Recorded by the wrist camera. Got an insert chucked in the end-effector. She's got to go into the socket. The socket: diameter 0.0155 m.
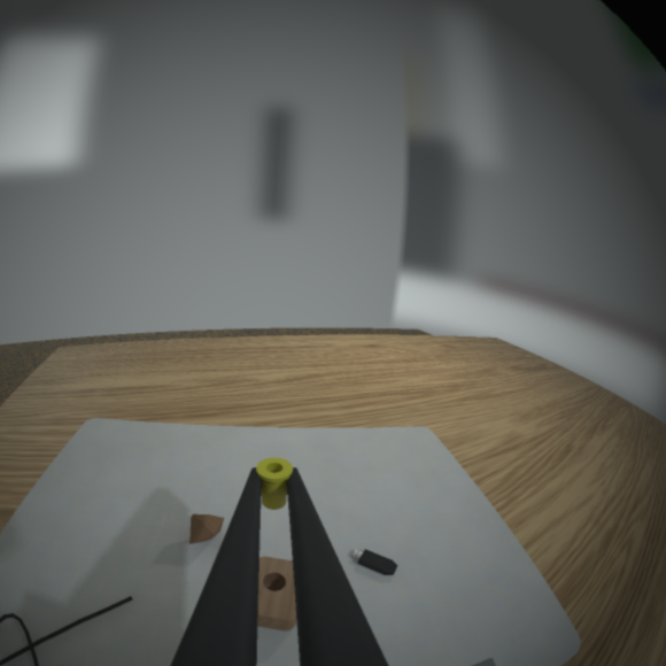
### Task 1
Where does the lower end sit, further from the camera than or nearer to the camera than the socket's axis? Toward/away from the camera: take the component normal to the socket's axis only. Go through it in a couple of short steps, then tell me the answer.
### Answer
Lower end at (274, 501), socket at (274, 581)
Gap along the axis ≈ 76.1 mm
Pushed straight in, it lands at (266, 575)
Its miss has a component of 5.5 px further from the camera
Scale that way ≈ 1.19 px/mm
Offset = 5.5 / 1.19 = 4.6 mm
Final answer: Further
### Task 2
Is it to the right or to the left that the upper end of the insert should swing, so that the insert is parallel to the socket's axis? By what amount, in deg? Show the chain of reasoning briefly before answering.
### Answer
Lower end at (274, 501)
20 mm back along its center line: (274, 471)
If it were straight, that would be at (276, 472)
The difference has a component of 2.3 px to the left
At about 2.08 px/mm, that's 2.3 / 2.08 = 1.1 mm
Its upper end leans asin(1.1 / 20) = 3° that way, so its lower end points to the right
Final answer: Right, 3°
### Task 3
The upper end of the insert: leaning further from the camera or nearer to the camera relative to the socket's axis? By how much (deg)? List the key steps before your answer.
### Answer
Lower end at (274, 501)
20 mm back along its center line: (274, 471)
If it were straight, that would be at (276, 472)
The difference has a component of 1.0 px further from the camera
At about 1.31 px/mm, that's 1.0 / 1.31 = 0.8 mm
Its upper end leans asin(0.8 / 20) = 2° that way, so its lower end points nearer to the camera
Final answer: Further, 2°
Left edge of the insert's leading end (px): (261, 500)
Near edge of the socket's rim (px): (273, 591)
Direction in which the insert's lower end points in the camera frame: [0.00, 0.94, 0.34]
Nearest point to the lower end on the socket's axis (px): (284, 508)
